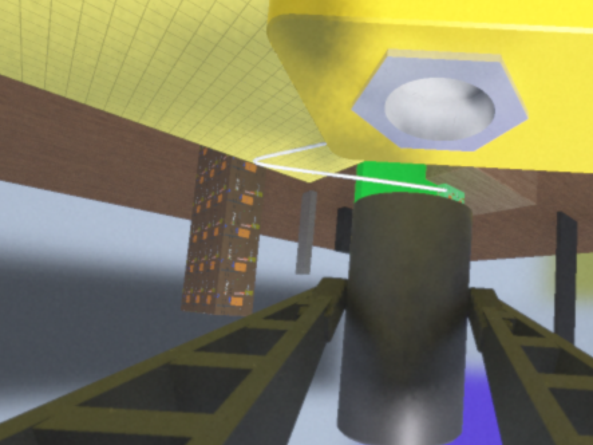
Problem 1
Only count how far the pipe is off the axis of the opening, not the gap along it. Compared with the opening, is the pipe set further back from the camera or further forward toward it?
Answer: Further forward
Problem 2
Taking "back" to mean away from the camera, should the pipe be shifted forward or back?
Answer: back
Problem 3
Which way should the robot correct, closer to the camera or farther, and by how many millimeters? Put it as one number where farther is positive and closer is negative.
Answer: +7.4 mm
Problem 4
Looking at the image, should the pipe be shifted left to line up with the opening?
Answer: No
